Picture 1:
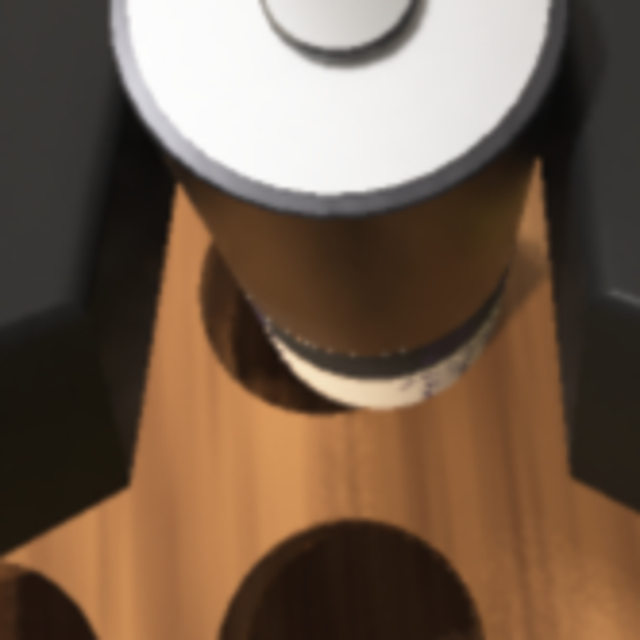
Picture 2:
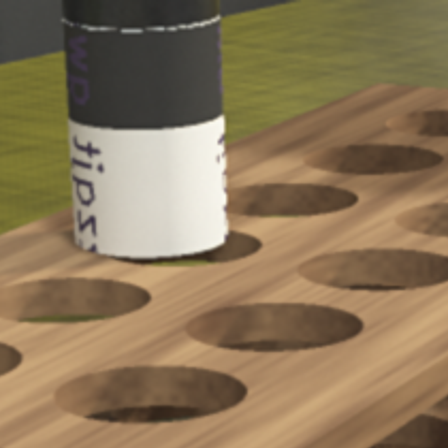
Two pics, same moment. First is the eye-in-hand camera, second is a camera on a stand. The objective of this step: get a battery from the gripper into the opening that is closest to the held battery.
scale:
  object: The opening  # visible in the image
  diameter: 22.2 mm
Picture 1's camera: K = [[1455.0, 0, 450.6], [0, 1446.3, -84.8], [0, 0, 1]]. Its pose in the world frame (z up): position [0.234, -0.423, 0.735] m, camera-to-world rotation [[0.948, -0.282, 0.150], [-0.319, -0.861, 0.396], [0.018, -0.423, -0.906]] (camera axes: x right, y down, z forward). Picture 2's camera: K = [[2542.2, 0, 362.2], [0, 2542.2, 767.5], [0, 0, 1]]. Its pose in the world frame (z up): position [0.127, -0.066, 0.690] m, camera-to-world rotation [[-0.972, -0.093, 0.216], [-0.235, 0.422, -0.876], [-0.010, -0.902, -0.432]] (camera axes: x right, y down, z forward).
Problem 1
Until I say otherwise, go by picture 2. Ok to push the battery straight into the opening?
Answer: Not yet. Move the battery 4.2 mm right and 3.1 mm closer to the camera. Then guide it straight in.
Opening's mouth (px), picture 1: (324, 285)
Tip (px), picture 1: (382, 284)
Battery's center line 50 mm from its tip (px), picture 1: (358, 118)
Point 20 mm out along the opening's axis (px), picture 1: (308, 235)
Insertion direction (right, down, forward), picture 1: [-0.02, 0.42, 0.91]
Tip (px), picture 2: (151, 240)
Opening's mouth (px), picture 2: (182, 246)
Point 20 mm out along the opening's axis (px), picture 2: (176, 99)
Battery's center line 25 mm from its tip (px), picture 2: (143, 56)
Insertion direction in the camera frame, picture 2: [0.01, 0.90, 0.43]
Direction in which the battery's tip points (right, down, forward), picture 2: [0.01, 0.90, 0.43]
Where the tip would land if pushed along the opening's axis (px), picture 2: (151, 241)
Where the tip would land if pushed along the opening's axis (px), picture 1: (382, 285)
